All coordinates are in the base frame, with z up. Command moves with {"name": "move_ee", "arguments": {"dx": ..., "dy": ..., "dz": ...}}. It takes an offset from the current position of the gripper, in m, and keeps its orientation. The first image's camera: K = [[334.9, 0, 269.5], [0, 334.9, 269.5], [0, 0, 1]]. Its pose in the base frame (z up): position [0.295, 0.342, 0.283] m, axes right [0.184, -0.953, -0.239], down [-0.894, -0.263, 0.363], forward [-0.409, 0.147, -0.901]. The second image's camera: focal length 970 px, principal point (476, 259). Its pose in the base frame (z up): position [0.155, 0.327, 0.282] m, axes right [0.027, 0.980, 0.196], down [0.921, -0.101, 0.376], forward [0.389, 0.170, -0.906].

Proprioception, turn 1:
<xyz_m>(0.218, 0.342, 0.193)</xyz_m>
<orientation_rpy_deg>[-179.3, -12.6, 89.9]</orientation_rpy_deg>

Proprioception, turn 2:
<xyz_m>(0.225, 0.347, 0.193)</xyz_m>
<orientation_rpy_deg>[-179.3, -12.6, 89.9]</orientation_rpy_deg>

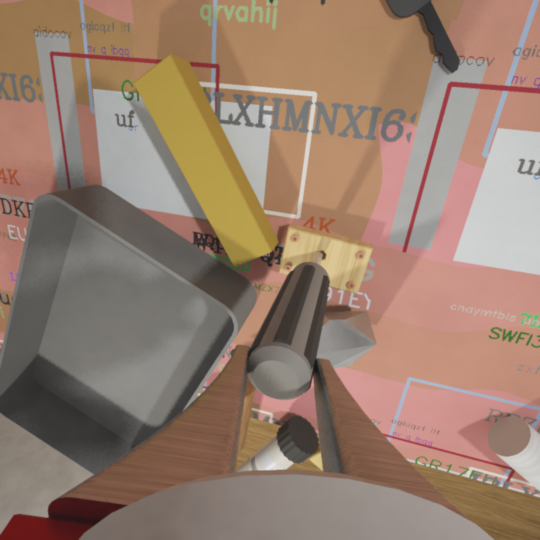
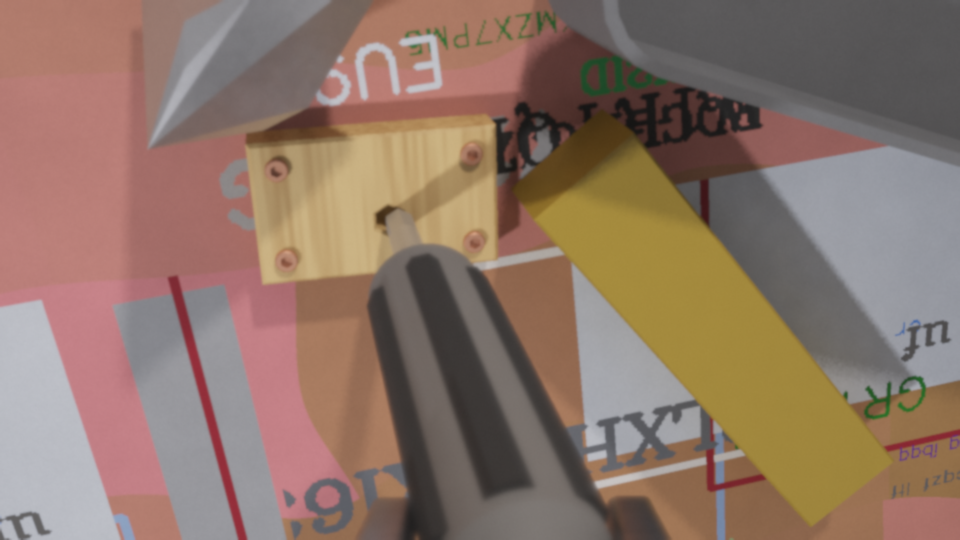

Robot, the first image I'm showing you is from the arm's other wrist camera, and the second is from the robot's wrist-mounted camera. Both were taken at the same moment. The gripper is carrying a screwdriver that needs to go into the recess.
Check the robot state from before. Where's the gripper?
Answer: (0.225, 0.347, 0.193)
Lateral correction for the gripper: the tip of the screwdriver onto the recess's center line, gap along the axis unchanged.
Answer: {"name": "move_ee", "arguments": {"dx": 0.000, "dy": -0.002, "dz": 0.000}}
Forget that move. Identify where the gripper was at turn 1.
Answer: (0.218, 0.342, 0.193)
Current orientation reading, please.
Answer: [-179.3, -12.6, 89.9]
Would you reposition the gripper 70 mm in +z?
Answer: {"name": "move_ee", "arguments": {"dx": 0.000, "dy": 0.000, "dz": 0.070}}
